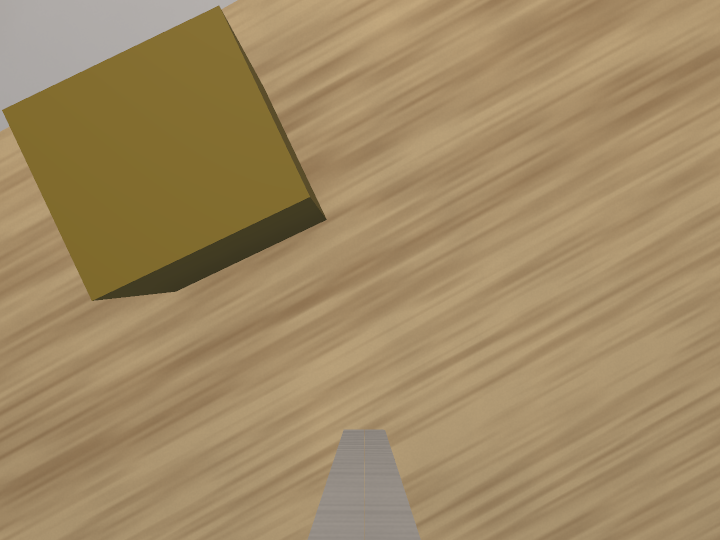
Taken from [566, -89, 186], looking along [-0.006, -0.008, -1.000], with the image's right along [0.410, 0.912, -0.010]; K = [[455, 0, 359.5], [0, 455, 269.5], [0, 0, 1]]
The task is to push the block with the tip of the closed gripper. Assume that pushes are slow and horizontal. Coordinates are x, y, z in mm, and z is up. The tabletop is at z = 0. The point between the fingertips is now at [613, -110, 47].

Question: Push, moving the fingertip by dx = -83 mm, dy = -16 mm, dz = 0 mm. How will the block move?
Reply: It slides along with almost no turn.

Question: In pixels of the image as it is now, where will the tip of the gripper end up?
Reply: [205, 213]

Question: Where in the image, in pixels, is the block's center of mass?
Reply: [193, 174]

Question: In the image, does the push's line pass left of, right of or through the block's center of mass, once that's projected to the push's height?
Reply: Through it
